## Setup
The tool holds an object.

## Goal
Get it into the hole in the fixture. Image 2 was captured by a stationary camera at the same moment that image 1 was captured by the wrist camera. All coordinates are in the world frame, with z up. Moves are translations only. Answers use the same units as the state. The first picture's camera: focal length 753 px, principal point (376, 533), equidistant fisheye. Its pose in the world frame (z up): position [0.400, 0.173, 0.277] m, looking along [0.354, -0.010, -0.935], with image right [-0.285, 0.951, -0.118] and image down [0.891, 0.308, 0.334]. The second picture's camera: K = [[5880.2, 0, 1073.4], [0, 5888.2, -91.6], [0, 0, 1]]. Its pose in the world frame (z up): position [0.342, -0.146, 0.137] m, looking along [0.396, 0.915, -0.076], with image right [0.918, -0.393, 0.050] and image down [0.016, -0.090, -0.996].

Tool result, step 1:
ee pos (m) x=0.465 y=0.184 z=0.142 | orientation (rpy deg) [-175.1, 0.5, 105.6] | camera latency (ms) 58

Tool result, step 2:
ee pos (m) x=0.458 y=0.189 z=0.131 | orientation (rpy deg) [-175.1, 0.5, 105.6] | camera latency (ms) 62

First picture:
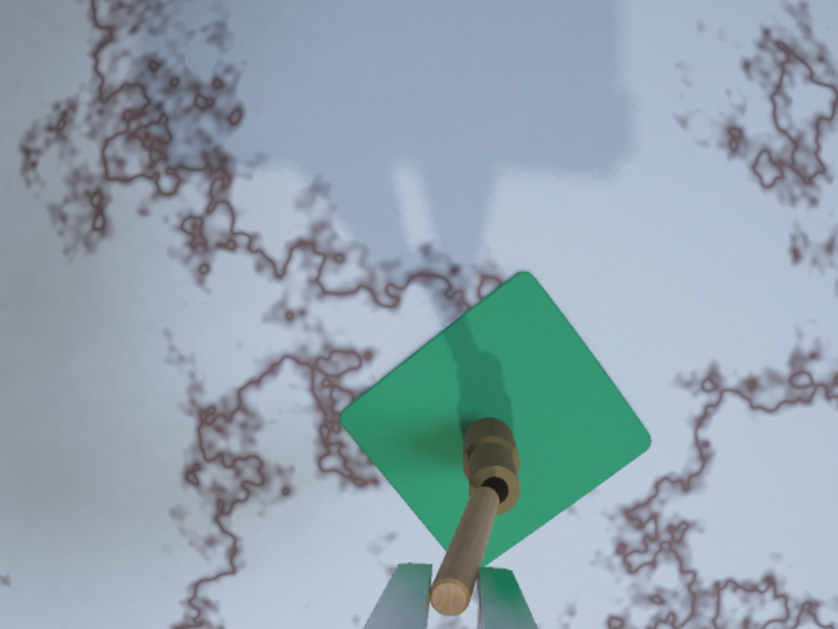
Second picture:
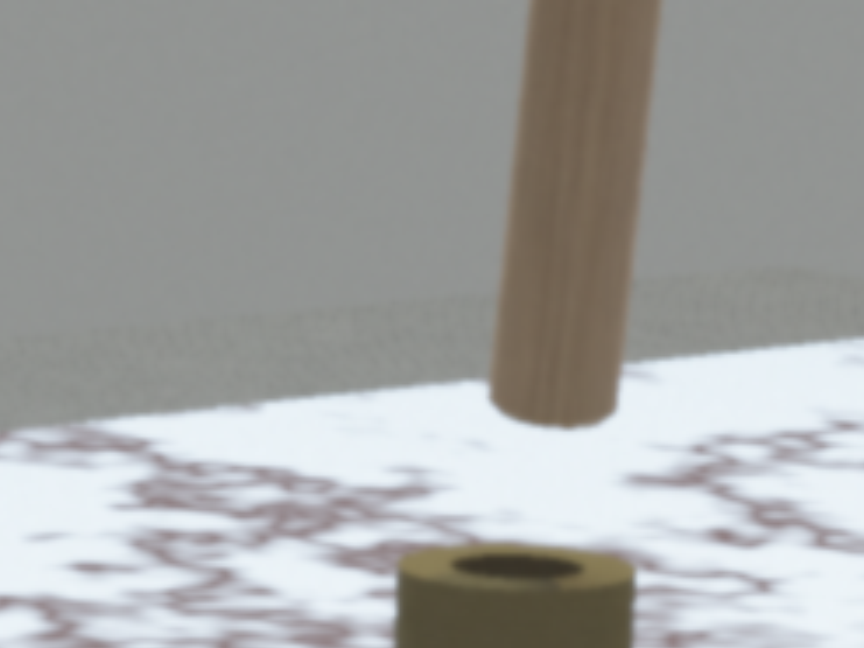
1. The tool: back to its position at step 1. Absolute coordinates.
x=0.465 y=0.184 z=0.142
